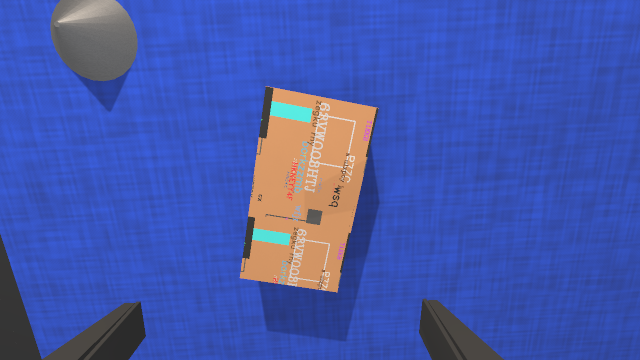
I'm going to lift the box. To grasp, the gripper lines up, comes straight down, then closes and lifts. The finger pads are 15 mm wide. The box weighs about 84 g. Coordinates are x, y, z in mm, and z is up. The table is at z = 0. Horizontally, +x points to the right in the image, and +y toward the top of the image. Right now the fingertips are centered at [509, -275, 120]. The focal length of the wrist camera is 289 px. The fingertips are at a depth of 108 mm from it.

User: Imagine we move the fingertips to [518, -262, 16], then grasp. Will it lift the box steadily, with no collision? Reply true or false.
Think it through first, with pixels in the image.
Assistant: Open fingertips: [236, 200] and [380, 200]
Their height above the table: 16 mm
Way in: clear.
The fingers overlap it by 26 mm from their tips.
Width at the pads: 67 mm
Once gripped, the pads press on it about 10° from head-on.
Weight: about 84 g
Center of mass: [305, 189], 10 mm horizontally from the middle of where it's gripped
The pads can hold that.
Answer: true
